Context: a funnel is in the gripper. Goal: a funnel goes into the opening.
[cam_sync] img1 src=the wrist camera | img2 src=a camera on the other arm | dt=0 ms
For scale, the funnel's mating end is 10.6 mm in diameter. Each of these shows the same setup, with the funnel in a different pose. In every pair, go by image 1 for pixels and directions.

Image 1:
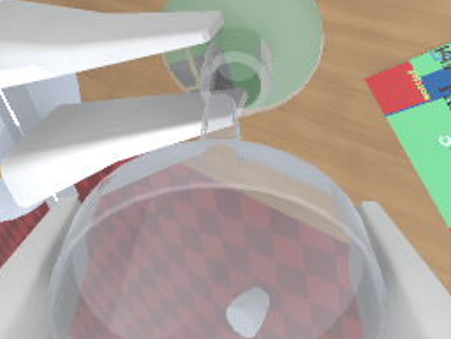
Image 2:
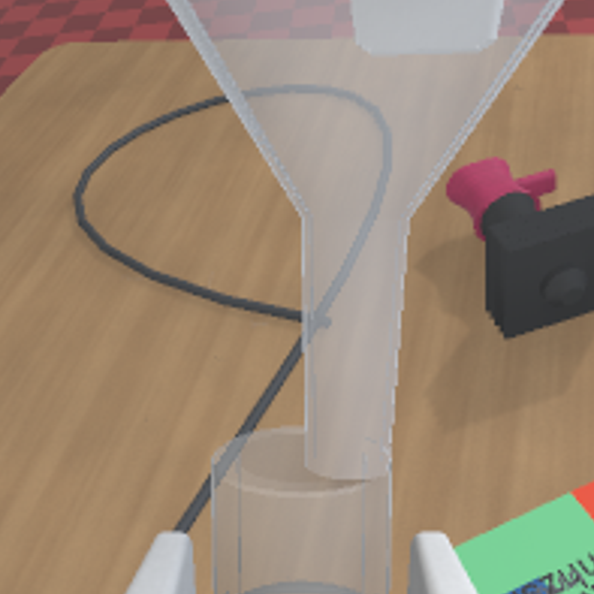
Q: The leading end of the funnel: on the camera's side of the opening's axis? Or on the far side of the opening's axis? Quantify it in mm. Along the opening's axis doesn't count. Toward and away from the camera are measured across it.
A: Far side, 6.5 mm
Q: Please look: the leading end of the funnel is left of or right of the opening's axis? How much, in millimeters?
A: Left, 3.0 mm
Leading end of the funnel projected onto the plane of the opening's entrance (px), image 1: (220, 105)

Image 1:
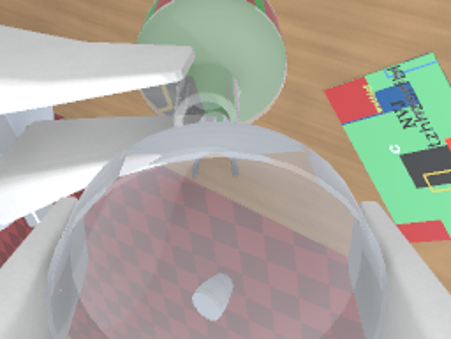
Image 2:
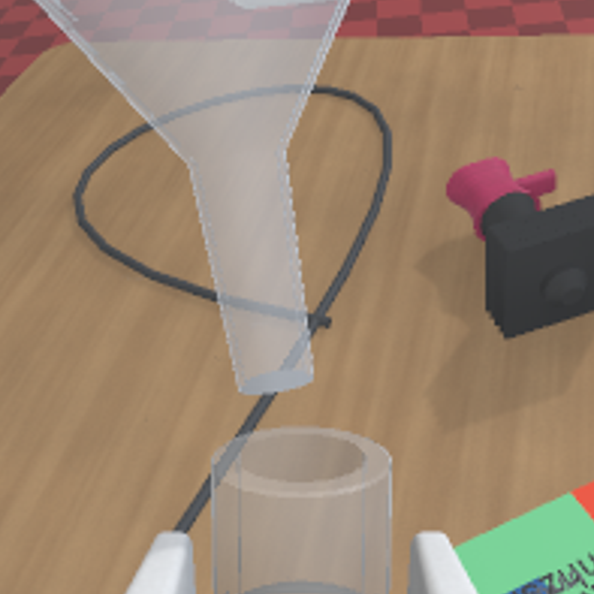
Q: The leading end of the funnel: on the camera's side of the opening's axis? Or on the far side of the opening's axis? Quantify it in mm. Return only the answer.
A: Camera's side, 3.7 mm
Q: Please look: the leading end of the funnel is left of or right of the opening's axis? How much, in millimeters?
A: Right, 2.3 mm
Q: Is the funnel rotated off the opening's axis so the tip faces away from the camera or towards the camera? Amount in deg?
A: Away, 10 degrees
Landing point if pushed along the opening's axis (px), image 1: (214, 112)

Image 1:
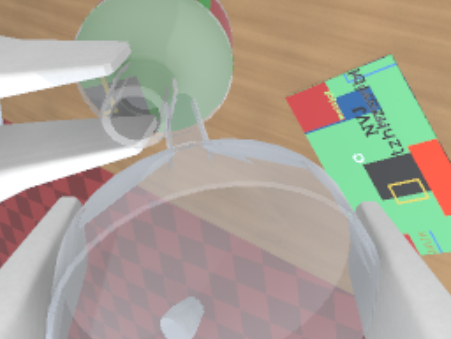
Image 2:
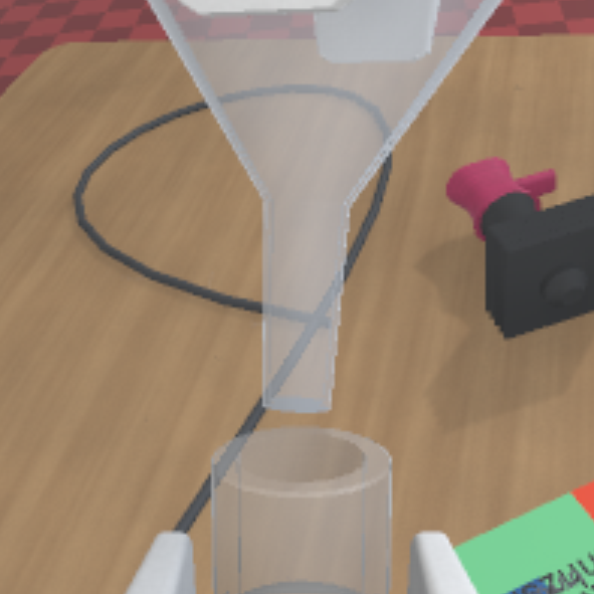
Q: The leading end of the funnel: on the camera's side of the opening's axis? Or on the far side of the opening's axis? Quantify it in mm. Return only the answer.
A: Camera's side, 7.3 mm
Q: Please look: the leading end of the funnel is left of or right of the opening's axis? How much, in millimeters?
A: Right, 11.0 mm
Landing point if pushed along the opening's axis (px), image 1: (181, 105)
